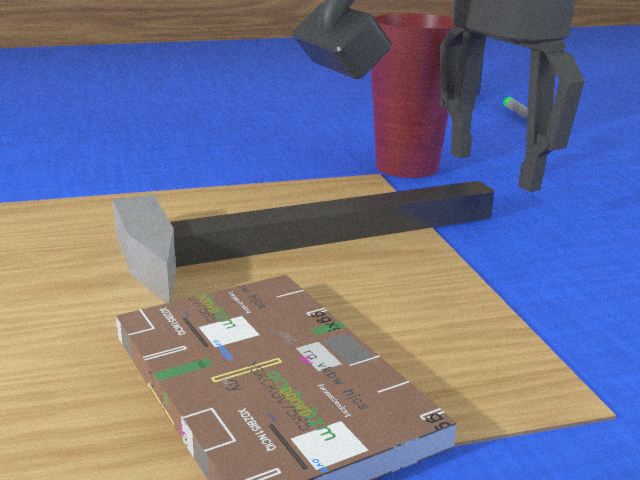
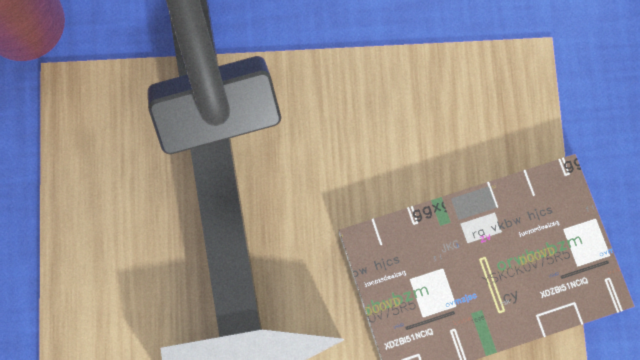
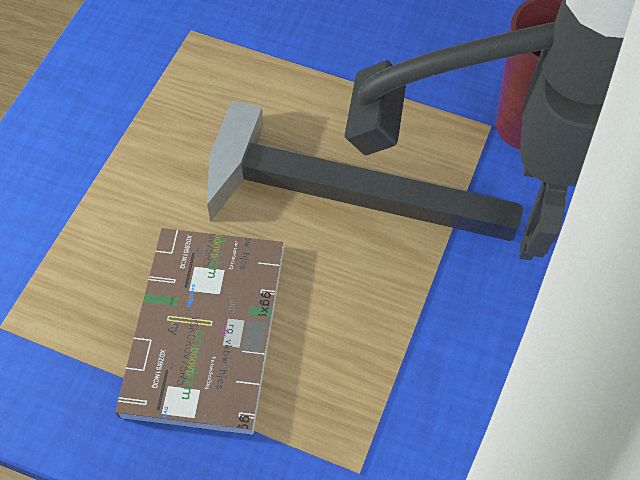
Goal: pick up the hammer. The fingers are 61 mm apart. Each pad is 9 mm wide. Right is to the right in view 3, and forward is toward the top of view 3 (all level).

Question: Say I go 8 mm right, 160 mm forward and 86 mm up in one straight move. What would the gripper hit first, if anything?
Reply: The cup
